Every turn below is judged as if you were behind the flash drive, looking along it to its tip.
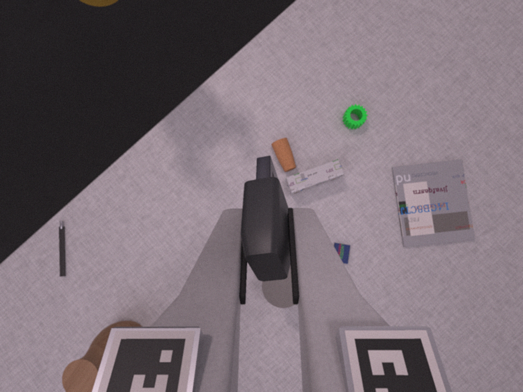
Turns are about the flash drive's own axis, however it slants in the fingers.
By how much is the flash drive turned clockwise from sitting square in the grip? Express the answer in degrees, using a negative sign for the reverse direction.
-14
